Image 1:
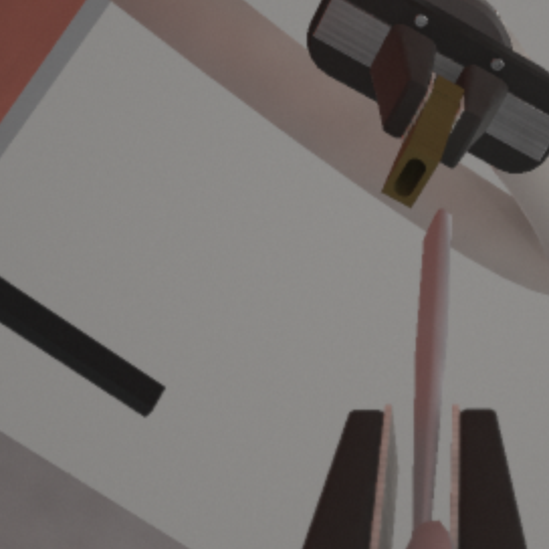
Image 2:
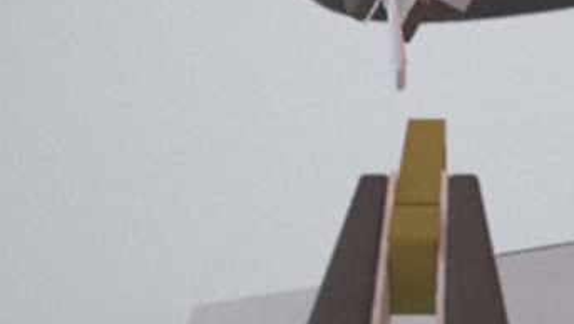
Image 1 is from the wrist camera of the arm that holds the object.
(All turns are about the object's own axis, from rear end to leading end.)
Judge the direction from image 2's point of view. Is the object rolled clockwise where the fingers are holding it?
no
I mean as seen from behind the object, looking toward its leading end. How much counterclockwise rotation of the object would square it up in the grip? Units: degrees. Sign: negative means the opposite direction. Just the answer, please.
26
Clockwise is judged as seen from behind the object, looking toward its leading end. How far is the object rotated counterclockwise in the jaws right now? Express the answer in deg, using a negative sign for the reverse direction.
-26
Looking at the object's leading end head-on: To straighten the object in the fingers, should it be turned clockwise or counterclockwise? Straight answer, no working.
clockwise
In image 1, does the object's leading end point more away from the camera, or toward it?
away
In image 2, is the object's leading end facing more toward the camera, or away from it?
toward
